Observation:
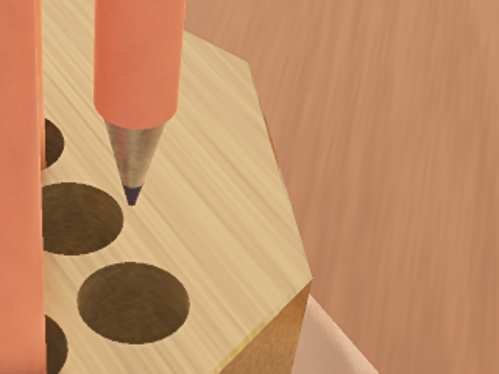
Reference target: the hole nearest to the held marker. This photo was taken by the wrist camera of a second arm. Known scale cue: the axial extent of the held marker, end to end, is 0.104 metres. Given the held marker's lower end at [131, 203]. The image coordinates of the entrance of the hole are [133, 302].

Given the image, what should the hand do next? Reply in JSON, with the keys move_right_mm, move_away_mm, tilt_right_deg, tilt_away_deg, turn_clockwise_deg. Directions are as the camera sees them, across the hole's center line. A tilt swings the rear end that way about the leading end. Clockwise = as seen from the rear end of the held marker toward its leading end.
{"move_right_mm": 1.1, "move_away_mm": 0.4, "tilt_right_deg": 0, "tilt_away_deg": 0, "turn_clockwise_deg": 0}

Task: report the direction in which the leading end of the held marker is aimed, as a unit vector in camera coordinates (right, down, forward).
[-0.07, 0.60, 0.79]

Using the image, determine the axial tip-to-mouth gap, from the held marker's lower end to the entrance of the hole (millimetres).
21 mm

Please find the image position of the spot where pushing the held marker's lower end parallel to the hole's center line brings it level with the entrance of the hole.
[126, 303]

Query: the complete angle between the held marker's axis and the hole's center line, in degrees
0 degrees
